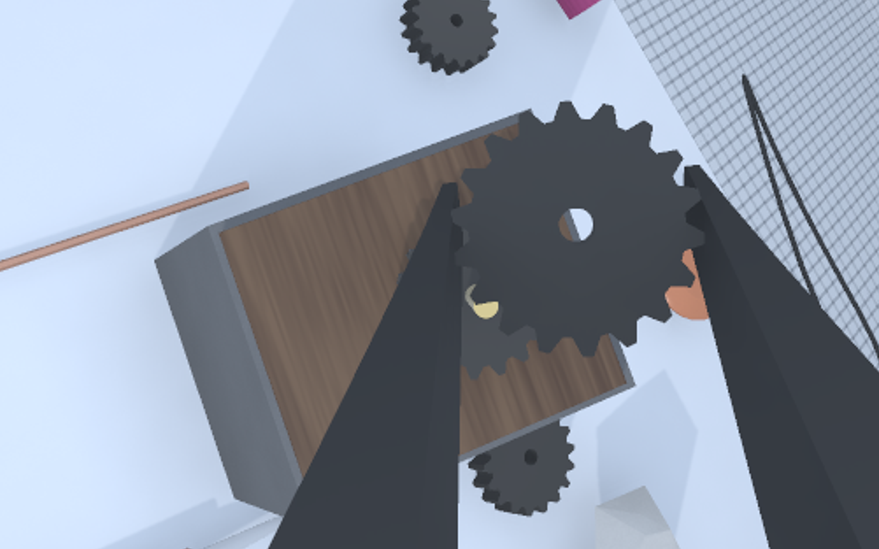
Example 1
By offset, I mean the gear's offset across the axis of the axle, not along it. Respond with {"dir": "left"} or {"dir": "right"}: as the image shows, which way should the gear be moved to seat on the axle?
{"dir": "left"}
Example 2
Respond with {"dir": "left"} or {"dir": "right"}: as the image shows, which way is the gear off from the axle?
{"dir": "right"}
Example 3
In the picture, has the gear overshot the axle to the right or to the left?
It has overshot to the right.
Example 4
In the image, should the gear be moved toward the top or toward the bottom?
Bottom
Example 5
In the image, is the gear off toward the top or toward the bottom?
Top
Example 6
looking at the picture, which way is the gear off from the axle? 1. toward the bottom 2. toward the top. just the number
2
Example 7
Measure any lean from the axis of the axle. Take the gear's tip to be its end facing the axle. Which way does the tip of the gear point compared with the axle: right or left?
Right
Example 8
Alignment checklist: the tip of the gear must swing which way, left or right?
left
